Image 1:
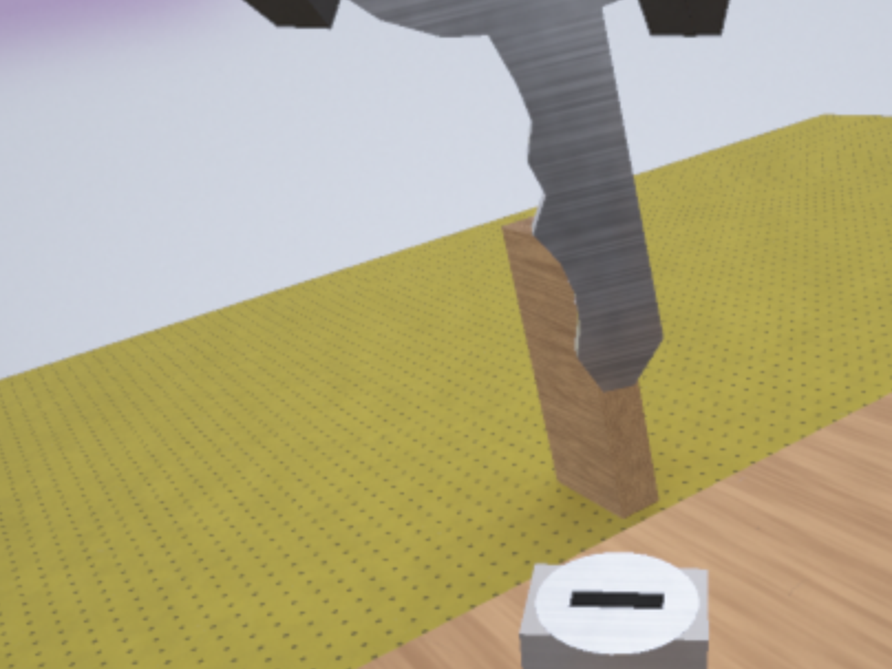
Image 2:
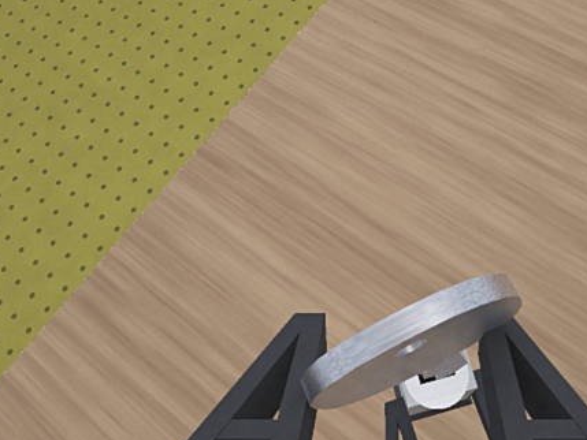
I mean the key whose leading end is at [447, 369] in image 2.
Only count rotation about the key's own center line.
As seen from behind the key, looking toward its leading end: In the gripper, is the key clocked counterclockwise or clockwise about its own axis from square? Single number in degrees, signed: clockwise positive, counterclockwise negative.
-26
